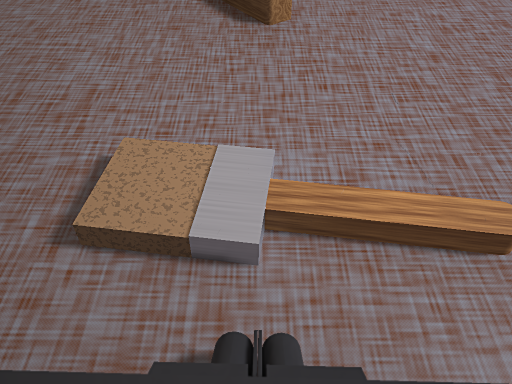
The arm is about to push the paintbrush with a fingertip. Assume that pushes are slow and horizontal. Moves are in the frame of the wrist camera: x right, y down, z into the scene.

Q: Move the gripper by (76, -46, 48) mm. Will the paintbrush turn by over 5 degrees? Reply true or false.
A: true
